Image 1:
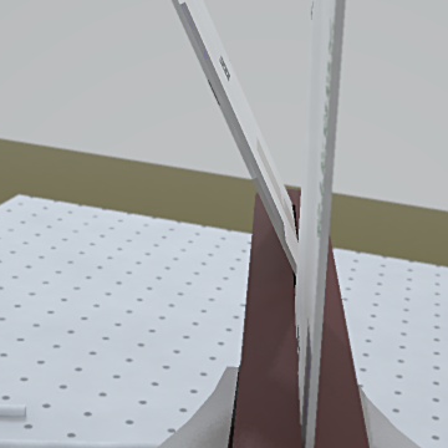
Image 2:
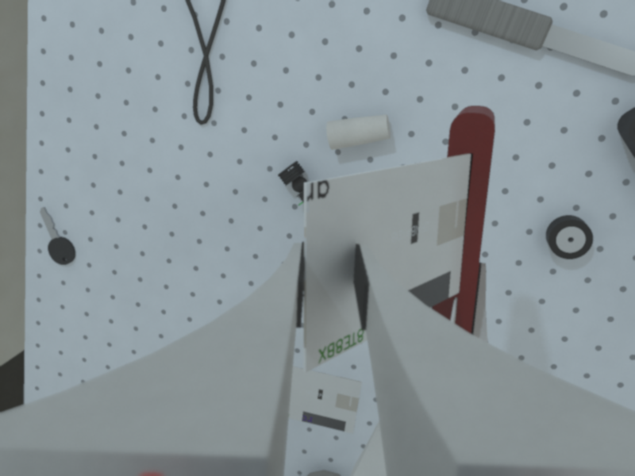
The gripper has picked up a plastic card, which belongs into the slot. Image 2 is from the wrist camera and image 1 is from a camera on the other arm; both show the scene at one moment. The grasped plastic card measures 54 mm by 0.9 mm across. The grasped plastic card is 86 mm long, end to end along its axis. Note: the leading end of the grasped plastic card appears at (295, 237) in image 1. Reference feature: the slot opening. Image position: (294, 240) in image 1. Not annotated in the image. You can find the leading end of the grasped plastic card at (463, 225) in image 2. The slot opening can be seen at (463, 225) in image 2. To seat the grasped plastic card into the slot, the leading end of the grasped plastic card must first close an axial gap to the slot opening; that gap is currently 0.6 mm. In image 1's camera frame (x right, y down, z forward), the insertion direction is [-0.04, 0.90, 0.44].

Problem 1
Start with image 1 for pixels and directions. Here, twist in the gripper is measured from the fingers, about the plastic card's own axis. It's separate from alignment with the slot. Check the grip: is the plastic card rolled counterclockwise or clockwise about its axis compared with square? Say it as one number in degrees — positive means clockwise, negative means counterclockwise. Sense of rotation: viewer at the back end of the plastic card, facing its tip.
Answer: -2
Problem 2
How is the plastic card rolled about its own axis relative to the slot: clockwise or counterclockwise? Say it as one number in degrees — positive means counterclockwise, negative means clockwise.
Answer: 1
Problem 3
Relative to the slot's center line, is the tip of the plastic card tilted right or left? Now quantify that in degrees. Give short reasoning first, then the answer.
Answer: Tip at (295, 237)
30 mm back along its center line: (231, 94)
If it were straight, that would be at (303, 79)
The difference has a component of 71.5 px left
At about 5.42 px/mm, that's 71.5 / 5.42 = 13.2 mm
Its back end leans asin(13.2 / 30) = 26° that way, so its tip points right
Answer: 26° right
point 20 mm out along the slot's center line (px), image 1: (300, 138)
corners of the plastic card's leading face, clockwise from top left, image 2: (468, 157), (470, 157), (459, 289), (457, 288)
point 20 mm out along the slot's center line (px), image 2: (460, 239)
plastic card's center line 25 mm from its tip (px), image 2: (427, 238)
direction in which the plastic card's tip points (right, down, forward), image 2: [0.68, -0.19, 0.71]
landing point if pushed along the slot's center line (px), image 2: (463, 225)
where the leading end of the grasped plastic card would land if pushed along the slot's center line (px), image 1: (294, 240)
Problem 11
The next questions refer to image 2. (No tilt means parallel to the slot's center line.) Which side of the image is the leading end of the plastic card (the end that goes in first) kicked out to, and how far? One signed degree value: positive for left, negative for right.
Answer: -26°
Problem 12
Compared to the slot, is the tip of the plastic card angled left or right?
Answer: Right.
